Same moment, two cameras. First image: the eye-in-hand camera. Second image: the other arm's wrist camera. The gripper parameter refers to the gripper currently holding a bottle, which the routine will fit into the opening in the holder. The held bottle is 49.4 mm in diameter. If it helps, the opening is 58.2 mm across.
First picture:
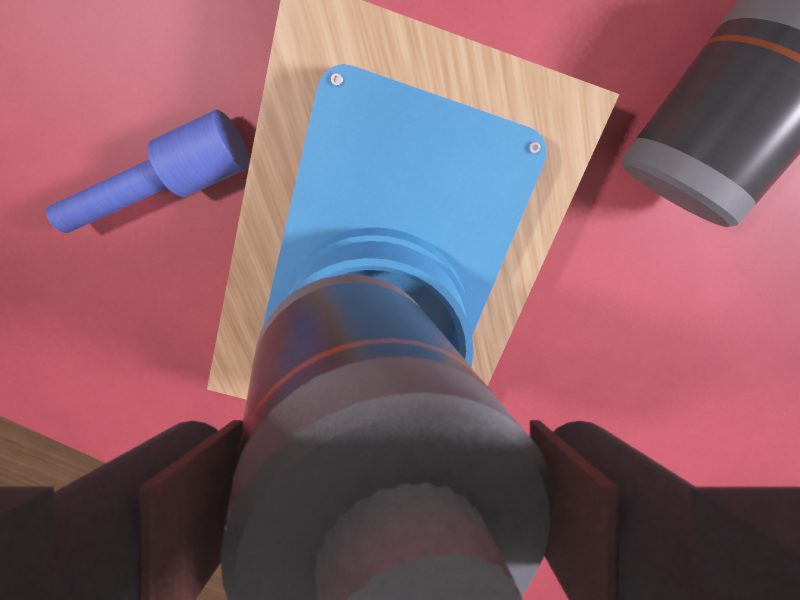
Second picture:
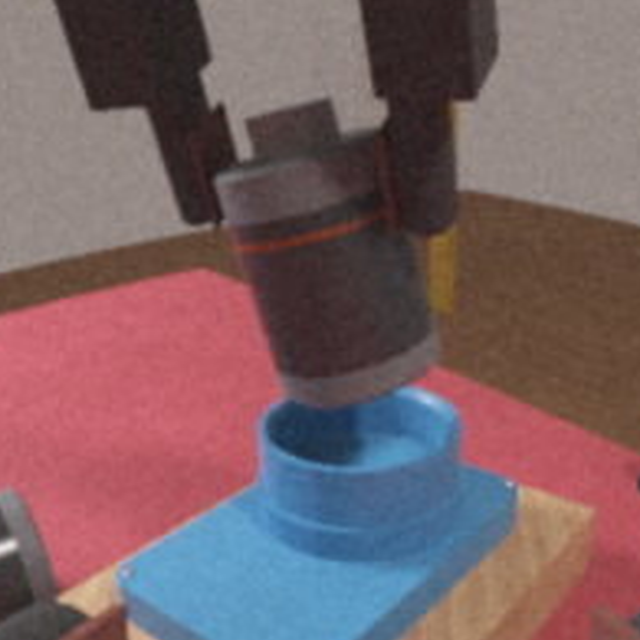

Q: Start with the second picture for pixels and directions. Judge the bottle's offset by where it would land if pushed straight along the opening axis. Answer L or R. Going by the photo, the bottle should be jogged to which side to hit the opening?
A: L
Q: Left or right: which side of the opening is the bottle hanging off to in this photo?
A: right
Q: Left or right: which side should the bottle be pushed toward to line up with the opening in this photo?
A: left
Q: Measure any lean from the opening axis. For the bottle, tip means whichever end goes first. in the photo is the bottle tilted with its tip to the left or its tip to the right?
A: right
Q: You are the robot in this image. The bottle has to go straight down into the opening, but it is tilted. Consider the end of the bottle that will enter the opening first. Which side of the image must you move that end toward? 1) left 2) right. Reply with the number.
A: 1
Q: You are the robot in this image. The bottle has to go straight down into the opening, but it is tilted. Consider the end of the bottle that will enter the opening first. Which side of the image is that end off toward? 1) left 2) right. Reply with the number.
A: 2
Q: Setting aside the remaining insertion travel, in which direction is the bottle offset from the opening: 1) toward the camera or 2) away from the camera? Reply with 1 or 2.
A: 1
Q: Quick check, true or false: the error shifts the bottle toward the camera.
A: True
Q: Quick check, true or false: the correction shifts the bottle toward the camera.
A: False
